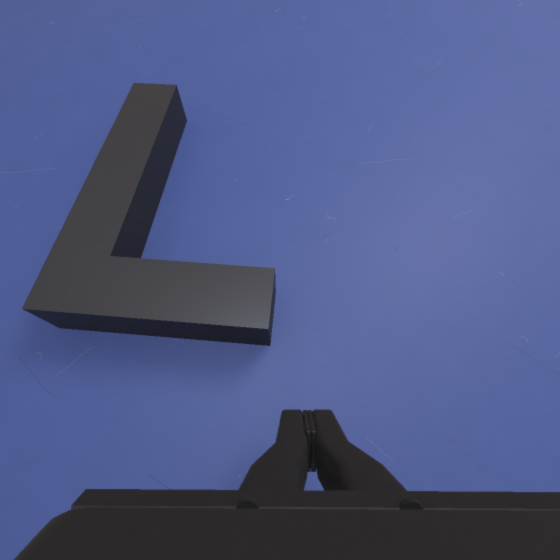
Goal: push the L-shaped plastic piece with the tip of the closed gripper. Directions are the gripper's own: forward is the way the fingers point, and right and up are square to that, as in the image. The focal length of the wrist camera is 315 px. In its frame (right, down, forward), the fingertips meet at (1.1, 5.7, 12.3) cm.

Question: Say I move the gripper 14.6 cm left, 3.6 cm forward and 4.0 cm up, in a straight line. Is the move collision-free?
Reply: No
